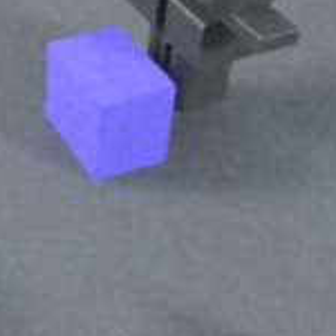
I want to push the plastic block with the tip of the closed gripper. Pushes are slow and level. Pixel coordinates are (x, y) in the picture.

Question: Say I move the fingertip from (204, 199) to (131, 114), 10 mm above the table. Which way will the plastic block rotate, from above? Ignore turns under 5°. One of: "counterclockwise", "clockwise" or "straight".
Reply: counterclockwise
